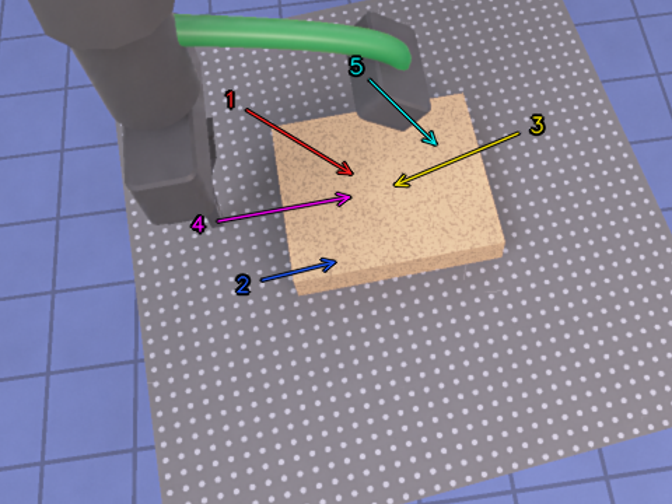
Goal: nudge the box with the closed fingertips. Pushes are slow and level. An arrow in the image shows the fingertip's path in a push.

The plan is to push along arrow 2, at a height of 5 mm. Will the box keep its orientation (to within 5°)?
No
